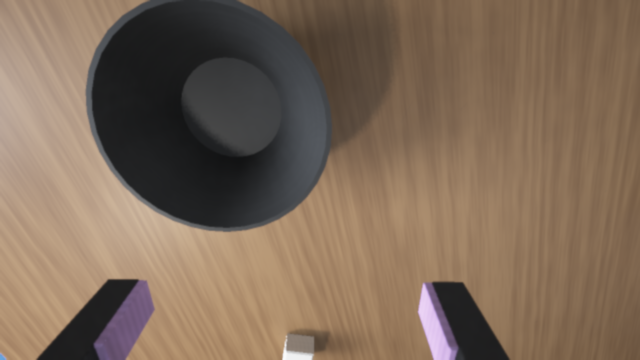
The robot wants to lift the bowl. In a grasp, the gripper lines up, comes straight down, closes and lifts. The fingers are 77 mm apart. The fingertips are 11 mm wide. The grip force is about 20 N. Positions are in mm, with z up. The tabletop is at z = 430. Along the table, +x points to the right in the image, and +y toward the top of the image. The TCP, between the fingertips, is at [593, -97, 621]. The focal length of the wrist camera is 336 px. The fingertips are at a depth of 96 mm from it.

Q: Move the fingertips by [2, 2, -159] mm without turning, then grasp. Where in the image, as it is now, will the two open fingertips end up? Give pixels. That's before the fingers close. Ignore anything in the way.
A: [257, 128] and [365, 129]

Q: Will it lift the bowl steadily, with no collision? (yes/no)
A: no

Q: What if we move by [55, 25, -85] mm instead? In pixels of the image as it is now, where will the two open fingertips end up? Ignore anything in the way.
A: [336, 126] and [496, 127]

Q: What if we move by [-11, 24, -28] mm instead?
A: [140, 177] and [372, 179]

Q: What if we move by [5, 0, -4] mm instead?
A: [173, 284] and [433, 286]

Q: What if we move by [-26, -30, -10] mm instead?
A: [109, 338] and [327, 340]

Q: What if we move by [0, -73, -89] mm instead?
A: [243, 277] and [367, 279]

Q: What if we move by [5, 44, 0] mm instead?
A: [133, 151] and [466, 154]

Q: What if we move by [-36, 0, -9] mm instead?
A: [50, 272] and [297, 274]
